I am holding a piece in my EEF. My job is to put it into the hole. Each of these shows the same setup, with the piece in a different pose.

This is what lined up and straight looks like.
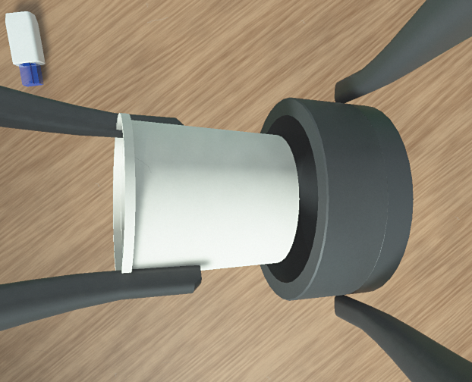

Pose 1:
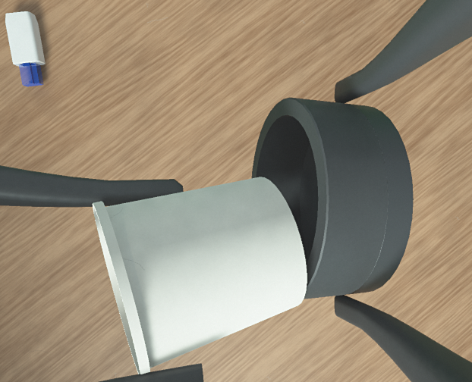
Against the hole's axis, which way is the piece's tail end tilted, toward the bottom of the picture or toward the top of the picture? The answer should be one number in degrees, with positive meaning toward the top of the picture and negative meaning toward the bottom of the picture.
-14
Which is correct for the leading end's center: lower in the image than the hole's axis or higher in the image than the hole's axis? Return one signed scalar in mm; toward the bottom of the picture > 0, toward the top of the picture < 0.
12
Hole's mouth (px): (281, 198)

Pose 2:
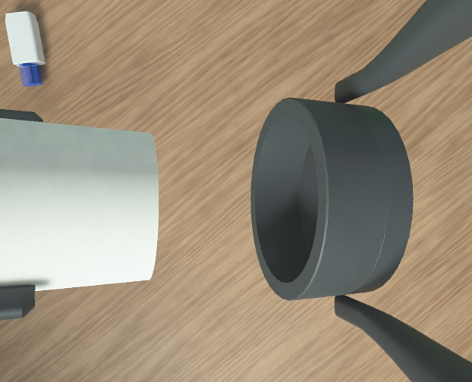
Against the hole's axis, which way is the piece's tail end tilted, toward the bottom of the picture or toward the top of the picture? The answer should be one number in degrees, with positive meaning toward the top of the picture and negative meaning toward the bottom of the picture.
0
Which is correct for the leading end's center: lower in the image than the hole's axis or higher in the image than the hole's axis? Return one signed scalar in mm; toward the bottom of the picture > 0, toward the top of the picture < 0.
2
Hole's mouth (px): (281, 198)

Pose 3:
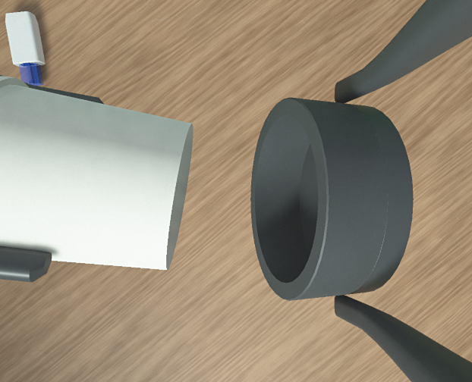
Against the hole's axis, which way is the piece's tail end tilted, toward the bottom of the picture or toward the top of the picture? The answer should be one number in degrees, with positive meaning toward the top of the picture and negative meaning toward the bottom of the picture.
9
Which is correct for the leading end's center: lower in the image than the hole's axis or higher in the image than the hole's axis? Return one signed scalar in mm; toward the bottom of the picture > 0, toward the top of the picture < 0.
-1
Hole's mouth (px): (281, 198)

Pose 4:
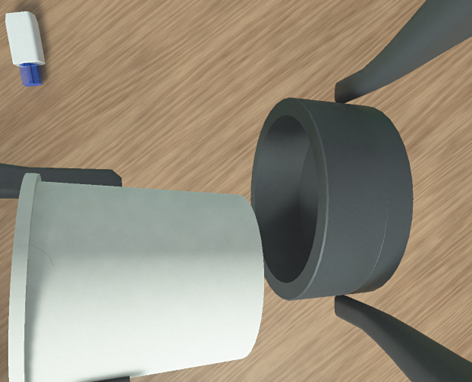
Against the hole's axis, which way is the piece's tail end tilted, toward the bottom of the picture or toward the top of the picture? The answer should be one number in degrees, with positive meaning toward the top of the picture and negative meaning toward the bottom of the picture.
2
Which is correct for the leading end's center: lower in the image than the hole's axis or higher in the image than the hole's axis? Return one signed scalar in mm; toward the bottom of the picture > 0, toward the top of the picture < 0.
19
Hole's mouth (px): (281, 198)

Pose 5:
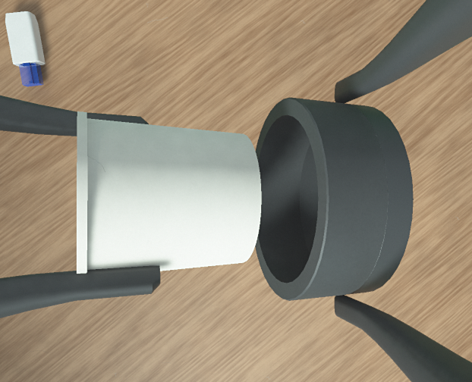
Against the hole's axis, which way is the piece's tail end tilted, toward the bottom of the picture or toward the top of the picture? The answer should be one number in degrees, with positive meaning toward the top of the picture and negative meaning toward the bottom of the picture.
0
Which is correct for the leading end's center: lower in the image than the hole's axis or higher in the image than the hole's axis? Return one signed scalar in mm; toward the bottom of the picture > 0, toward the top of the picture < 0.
0
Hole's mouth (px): (281, 198)

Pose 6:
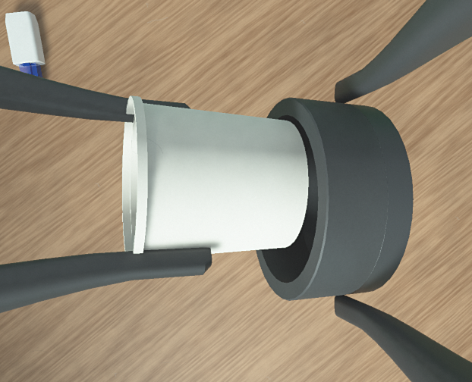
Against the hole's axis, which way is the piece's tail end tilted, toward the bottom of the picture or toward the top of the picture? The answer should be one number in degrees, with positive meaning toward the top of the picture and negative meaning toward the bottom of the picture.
0
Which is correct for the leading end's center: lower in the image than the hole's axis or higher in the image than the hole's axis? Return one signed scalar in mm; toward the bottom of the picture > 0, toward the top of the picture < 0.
-4
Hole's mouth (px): (281, 198)

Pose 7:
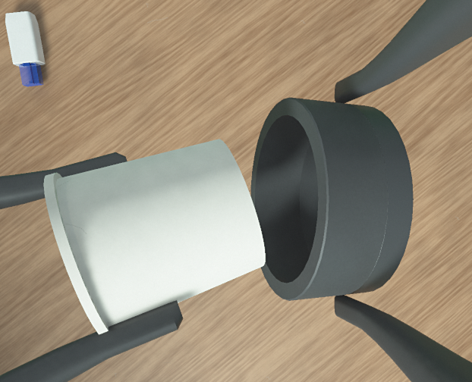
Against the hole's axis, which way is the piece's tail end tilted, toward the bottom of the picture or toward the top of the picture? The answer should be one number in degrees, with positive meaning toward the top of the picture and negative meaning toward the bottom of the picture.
-19
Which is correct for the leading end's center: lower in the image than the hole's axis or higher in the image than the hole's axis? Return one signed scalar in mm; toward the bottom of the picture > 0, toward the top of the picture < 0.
1
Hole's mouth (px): (281, 198)
